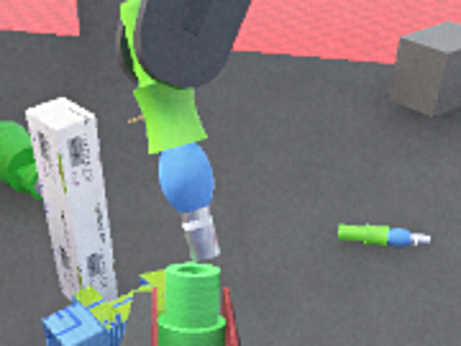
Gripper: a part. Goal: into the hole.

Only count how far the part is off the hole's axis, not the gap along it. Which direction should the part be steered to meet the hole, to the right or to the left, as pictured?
It should be steered to the left.
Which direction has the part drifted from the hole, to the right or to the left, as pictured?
It has drifted to the right.
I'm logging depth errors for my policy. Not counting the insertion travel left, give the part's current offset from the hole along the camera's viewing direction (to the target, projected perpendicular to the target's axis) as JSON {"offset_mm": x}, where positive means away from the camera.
{"offset_mm": -3.1}
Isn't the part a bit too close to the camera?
Yes
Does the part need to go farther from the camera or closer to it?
Farther from the camera, by 3.1 mm.
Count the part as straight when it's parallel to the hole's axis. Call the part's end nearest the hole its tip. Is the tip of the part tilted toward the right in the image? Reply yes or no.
yes
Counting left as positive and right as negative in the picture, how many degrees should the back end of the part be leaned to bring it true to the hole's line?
-16°
